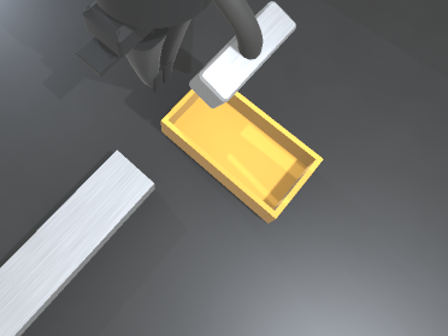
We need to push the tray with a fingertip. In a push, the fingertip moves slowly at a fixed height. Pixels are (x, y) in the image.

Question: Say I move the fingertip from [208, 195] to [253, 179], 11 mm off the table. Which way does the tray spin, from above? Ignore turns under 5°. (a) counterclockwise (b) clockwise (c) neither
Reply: a

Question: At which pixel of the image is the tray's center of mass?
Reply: [237, 145]

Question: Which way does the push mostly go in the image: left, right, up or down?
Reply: right
